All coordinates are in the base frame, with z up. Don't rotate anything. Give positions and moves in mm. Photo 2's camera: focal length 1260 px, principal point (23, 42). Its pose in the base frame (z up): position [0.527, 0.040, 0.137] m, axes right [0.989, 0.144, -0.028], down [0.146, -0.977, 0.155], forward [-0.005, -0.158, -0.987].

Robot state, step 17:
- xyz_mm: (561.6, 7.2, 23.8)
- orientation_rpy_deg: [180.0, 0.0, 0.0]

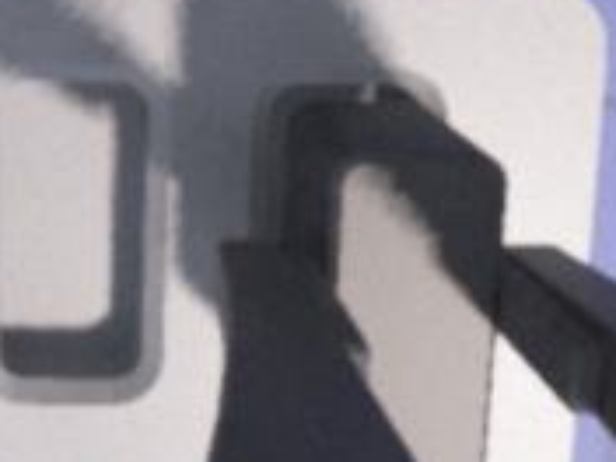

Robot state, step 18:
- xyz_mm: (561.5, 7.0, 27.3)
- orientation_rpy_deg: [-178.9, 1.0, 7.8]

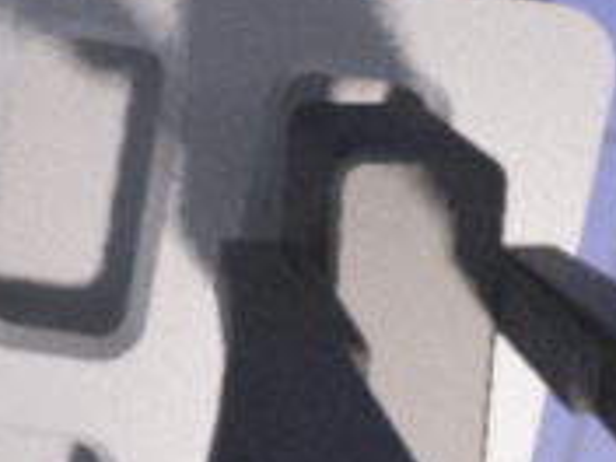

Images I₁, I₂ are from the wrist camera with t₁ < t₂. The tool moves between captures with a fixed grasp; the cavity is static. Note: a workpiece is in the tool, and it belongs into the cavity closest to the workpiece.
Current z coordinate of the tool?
27.3
